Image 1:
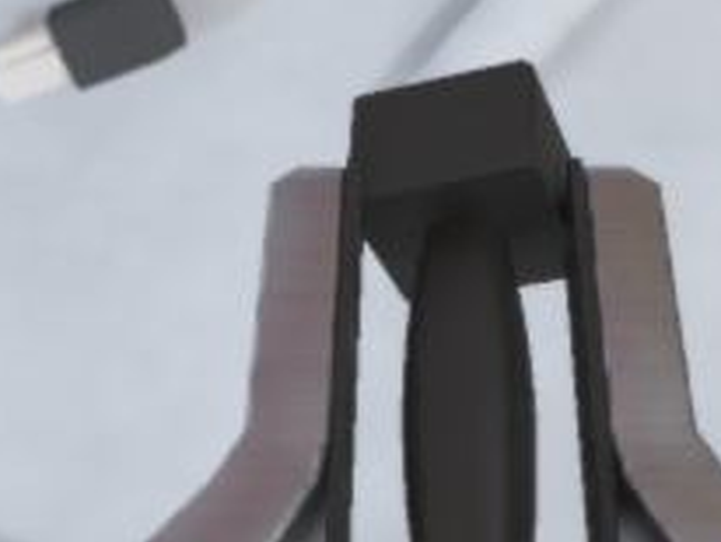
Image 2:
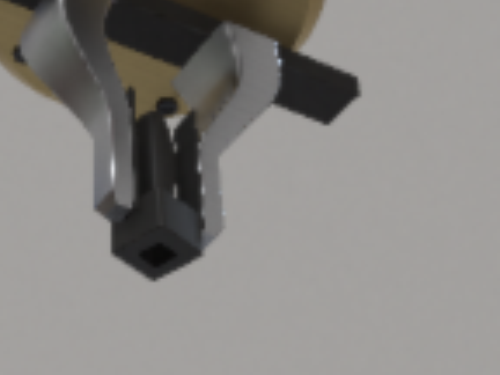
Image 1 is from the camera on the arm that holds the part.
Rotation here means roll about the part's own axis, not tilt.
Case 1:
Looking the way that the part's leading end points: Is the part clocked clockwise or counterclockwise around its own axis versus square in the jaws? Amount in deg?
Counterclockwise, 18.9°
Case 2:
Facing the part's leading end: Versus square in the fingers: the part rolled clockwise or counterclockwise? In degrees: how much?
Clockwise, 18.9°
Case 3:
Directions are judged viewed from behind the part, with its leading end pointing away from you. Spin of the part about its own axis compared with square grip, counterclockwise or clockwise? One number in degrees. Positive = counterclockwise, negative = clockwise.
18.9
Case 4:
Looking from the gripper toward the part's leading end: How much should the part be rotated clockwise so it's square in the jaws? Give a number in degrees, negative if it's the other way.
18.9
